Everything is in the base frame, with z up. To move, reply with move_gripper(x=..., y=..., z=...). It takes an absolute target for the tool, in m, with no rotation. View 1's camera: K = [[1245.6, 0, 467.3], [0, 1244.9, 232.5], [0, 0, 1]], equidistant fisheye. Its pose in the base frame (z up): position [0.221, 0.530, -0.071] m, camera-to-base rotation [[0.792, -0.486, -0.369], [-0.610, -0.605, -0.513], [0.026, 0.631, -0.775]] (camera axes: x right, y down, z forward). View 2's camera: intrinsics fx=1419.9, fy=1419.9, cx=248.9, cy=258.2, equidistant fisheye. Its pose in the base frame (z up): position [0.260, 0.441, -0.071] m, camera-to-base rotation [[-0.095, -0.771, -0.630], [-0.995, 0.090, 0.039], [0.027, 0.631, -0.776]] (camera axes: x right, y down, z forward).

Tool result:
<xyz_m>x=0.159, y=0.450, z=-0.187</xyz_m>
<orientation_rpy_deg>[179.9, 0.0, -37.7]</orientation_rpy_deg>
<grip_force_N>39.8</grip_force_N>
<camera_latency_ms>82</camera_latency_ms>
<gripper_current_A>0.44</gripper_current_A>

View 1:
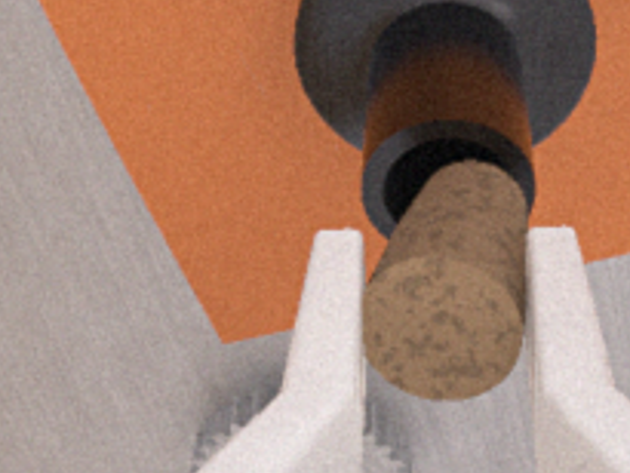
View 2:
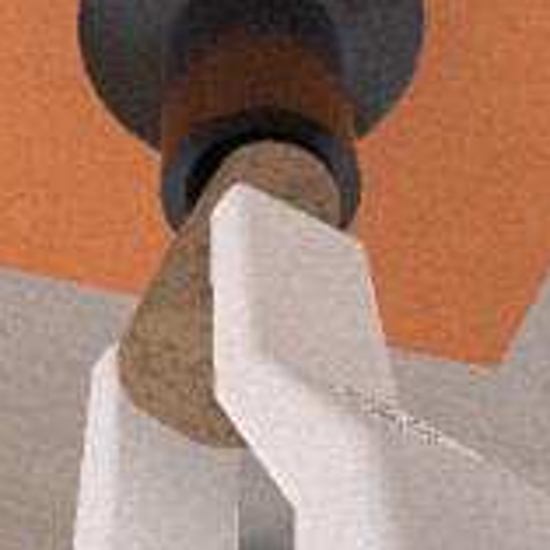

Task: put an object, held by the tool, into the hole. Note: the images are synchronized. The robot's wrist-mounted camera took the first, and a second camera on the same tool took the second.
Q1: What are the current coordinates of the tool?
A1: x=0.159, y=0.450, z=-0.187

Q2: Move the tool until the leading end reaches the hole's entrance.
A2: move_gripper(x=0.156, y=0.452, z=-0.191)

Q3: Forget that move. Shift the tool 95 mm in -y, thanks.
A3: move_gripper(x=0.159, y=0.355, z=-0.187)
